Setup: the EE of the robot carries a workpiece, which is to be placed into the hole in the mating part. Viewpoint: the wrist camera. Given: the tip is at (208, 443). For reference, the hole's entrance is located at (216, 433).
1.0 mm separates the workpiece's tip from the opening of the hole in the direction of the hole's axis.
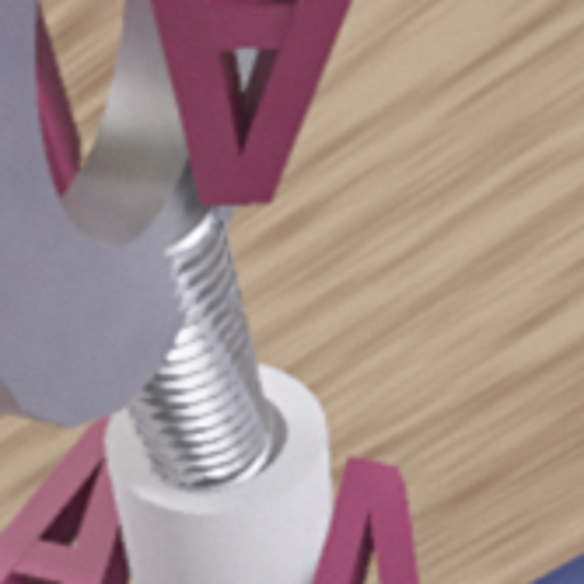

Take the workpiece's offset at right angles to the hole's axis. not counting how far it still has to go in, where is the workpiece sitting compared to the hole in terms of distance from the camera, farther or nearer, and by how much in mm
nearer, 2 mm
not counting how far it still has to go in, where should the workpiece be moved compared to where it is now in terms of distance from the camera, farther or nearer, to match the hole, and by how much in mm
farther, 2 mm
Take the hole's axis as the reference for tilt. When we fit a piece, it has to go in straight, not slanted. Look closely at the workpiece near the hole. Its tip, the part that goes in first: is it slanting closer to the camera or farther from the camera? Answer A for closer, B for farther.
B
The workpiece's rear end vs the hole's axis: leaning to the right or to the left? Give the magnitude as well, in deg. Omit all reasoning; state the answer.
left, 4°
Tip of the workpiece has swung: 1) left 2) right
2
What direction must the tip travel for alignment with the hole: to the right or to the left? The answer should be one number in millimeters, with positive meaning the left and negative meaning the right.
-1
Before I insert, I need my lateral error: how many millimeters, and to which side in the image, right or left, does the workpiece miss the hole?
1 mm, left
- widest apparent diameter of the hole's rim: 144 px
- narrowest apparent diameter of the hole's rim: 99 px
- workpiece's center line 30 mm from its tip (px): (127, 158)
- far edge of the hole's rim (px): (210, 386)
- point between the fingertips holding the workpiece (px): (141, 176)
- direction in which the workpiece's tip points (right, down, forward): [-0.03, 0.48, 0.88]
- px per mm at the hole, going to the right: 13.2
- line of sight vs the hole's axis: 46°
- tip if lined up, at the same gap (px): (215, 424)
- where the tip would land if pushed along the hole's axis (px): (209, 452)
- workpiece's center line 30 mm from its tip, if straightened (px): (159, 98)
